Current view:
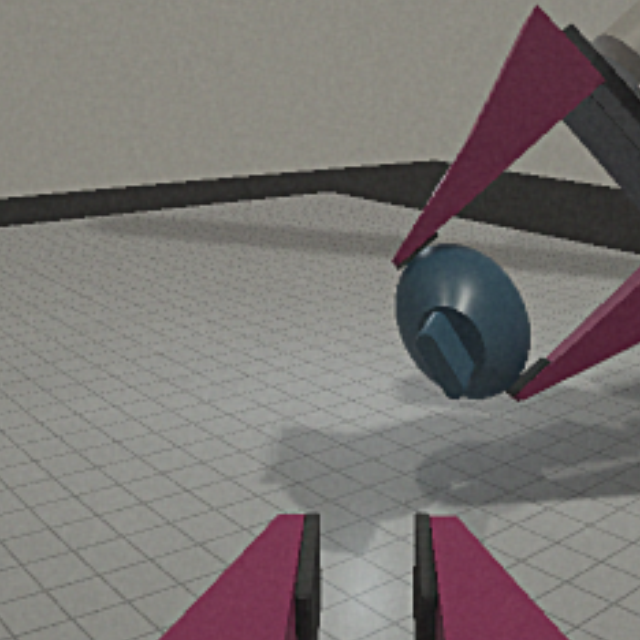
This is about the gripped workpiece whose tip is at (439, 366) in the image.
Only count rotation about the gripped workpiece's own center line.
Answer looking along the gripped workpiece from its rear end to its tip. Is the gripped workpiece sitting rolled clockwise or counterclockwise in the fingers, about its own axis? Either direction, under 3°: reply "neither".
counterclockwise

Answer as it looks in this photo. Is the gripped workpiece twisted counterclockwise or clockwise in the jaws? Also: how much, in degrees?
11° clockwise

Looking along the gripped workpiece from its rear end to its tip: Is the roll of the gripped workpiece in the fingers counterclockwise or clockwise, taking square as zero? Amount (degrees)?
11° counterclockwise

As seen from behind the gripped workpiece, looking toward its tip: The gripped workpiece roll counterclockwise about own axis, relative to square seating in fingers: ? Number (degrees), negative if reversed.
11
